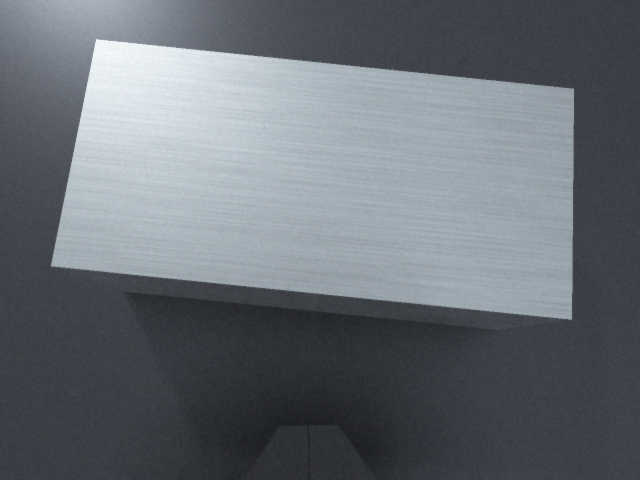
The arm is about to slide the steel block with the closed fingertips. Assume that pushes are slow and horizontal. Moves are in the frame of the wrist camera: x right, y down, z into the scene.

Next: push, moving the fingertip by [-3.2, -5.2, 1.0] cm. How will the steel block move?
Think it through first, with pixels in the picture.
The push goes from [308, 452] to [146, 163].
In the picture, it goes mostly up.
The center of mass is at [321, 202]. Projected to the push's height, it's at [322, 185].
The push's line passes left of the center of mass.
Pushing up, left of the center of mass, turns it clockwise.
Answer: It slides, and turns clockwise by about 30° (seen from above).

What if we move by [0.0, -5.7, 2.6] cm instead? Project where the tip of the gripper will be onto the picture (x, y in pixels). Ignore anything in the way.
[311, 150]

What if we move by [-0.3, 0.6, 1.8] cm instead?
[297, 450]
